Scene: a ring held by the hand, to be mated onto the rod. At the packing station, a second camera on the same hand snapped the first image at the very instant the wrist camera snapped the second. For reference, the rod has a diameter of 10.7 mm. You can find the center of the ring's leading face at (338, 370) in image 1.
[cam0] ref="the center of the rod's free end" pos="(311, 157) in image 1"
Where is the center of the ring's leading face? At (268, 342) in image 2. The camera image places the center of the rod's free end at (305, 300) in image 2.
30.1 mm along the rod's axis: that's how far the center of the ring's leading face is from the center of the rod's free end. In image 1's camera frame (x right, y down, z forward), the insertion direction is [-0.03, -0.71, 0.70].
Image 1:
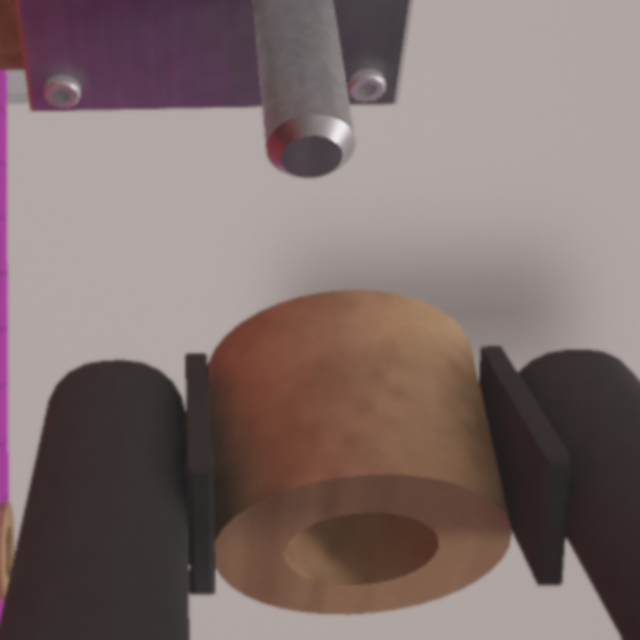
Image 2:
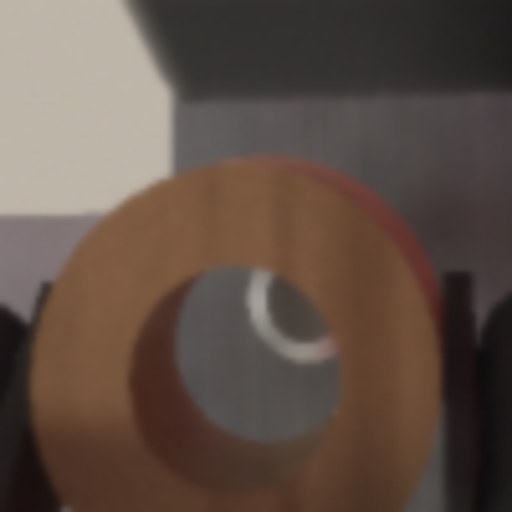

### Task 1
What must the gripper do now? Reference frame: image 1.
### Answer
It's lined up and straight, so guide it straight on.
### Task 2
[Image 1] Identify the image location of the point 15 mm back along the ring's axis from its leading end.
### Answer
(355, 505)
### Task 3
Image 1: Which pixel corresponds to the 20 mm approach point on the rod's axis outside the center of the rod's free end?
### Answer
(328, 291)
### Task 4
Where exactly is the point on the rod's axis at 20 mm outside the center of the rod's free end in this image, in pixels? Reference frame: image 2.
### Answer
(282, 326)
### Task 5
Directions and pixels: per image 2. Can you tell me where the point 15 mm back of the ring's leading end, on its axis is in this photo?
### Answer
(243, 369)
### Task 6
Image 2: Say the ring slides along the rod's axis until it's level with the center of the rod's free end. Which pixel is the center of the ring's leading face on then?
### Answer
(305, 300)
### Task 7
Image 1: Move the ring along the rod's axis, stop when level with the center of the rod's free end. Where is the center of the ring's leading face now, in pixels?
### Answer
(312, 157)
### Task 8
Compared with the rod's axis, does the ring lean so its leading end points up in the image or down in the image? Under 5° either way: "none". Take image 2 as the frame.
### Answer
none
